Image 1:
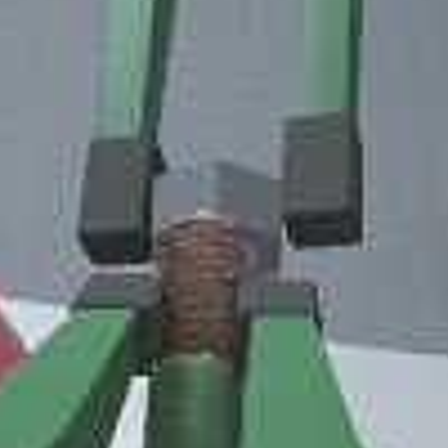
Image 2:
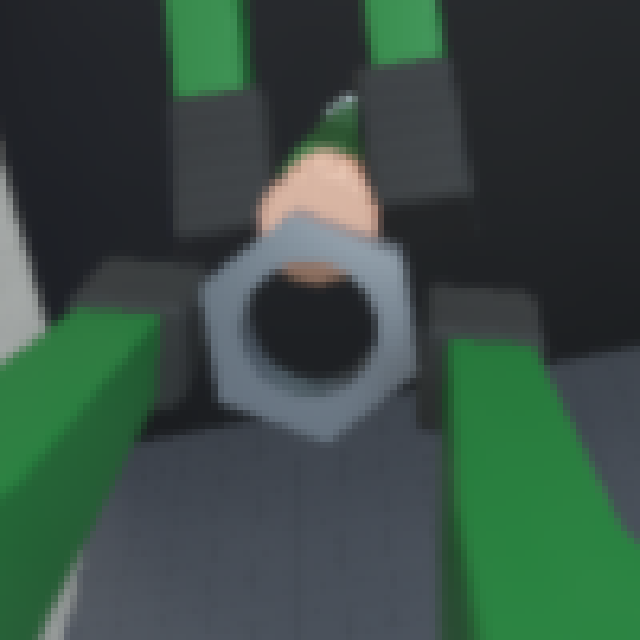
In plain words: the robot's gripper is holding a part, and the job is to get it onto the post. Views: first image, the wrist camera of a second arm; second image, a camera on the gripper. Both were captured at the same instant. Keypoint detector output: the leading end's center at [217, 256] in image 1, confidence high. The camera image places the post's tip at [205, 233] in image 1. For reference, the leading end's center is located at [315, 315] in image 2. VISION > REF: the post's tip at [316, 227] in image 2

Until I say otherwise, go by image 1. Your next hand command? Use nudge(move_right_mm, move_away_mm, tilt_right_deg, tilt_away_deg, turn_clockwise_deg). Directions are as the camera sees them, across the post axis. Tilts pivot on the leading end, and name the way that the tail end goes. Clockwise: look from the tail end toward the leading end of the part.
nudge(-1.5, -7.1, 1, 3, 0)
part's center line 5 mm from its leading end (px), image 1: [218, 221]
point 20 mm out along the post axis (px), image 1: [214, 100]
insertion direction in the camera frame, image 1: [-0.03, 0.83, -0.55]
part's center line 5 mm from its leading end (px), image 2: [311, 323]
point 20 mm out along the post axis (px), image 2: [298, 262]
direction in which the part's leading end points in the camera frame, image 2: [0.02, -0.06, 1.00]
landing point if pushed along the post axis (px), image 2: [316, 313]
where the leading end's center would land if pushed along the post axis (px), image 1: [216, 264]
